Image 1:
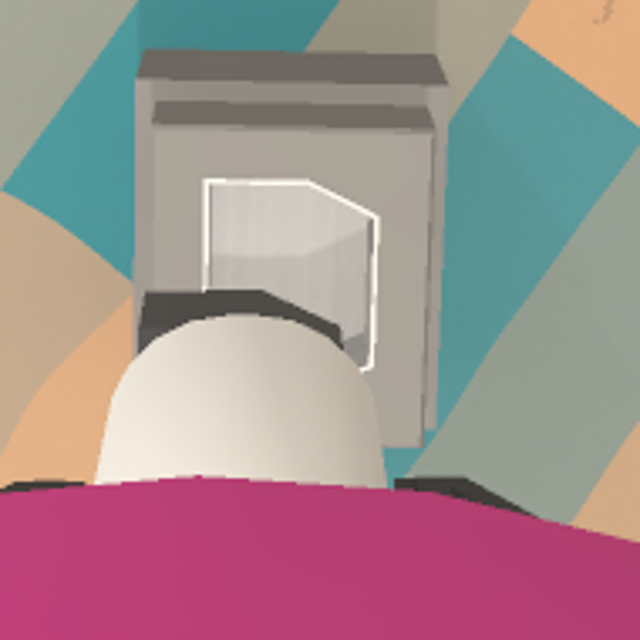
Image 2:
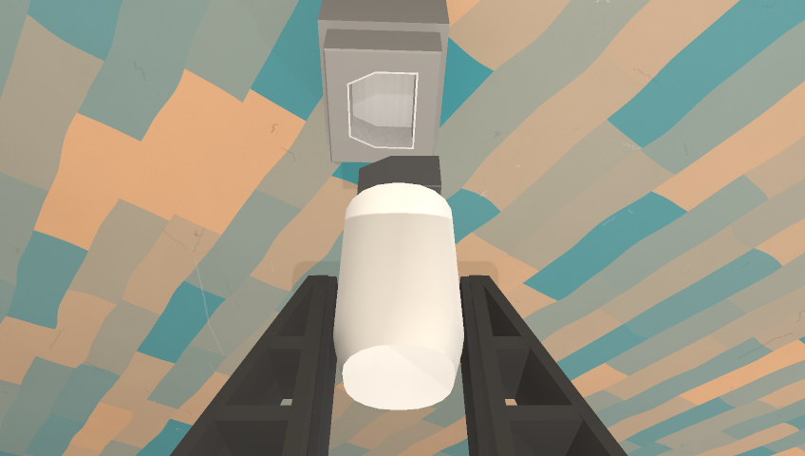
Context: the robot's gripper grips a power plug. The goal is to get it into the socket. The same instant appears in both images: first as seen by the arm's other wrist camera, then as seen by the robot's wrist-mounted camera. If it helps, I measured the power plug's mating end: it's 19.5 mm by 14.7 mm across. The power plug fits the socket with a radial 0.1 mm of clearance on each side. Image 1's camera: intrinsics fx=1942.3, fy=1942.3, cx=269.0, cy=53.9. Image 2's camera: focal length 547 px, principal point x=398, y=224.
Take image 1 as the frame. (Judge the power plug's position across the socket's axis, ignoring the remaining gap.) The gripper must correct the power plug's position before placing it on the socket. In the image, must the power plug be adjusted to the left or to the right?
To the right
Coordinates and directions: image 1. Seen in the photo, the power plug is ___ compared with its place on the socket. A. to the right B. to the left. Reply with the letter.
B
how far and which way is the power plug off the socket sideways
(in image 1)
3.9 mm left
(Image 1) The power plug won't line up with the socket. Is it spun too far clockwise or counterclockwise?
It's spun 1.8° too far counterclockwise.
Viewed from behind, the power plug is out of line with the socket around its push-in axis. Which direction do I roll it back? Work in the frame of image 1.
Clockwise
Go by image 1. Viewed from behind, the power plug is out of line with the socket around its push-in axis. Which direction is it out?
Counterclockwise
